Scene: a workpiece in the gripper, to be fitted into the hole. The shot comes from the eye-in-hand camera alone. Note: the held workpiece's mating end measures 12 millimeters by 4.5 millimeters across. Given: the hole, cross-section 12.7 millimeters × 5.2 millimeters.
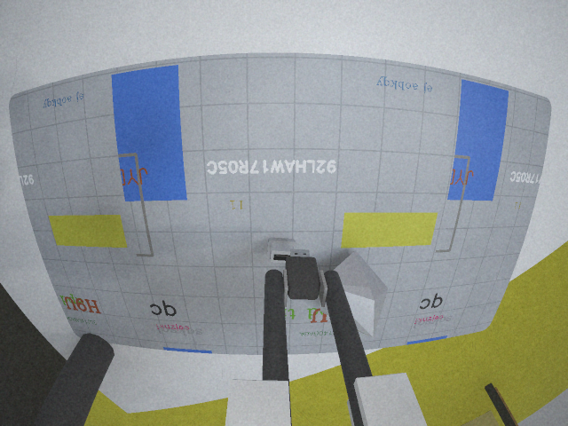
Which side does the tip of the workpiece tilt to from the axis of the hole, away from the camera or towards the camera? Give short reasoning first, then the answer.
If it were straight, the workpiece would be seen about 30° from end-on
It's seen about 33° from end-on
Its tail end leans 33 - 30 = 3° away from the camera, so its tip points towards the camera
Answer: Towards

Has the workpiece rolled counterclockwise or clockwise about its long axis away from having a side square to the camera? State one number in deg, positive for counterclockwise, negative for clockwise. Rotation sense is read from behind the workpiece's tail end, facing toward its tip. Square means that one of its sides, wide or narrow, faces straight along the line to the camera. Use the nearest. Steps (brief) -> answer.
Across its tip, its midline runs from (290,251) to (308,252)
Square to the camera, that would run from (290,253) to (308,251)
So it's rolled about 9° clockwise
Answer: -9

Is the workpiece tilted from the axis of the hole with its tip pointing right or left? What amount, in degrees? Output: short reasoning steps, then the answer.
Tip at (299,252)
30 mm back along its center line: (302,280)
If it were straight, that would be at (303,278)
The difference has a component of 1.7 px left
At about 1.76 px/mm, that's 1.7 / 1.76 = 1.0 mm
Its tail end leans asin(1.0 / 30) = 2° that way, so its tip points right
Answer: 2 degrees right

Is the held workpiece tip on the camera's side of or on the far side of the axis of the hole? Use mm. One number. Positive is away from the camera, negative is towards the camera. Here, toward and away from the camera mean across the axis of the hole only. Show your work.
Tip at (299,252), hole at (282,257)
Gap along the axis ≈ 22.6 mm
Pushed straight in, it lands at (297,236)
Its miss has a component of 19.2 px towards the camera
Scale that way ≈ 1.19 px/mm
Offset = 19.2 / 1.19 = 16.1 mm
Answer: -16.1

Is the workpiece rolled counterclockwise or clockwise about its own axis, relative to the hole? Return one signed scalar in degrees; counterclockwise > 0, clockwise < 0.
2

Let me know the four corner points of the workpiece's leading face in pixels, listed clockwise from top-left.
(290,248), (309,249), (308,255), (290,254)

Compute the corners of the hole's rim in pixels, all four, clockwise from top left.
(273,254), (290,255), (290,261), (273,259)

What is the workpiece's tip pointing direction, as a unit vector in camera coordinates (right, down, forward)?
[0.01, -0.44, 0.90]

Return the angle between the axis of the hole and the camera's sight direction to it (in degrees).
31

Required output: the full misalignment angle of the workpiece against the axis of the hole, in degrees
3
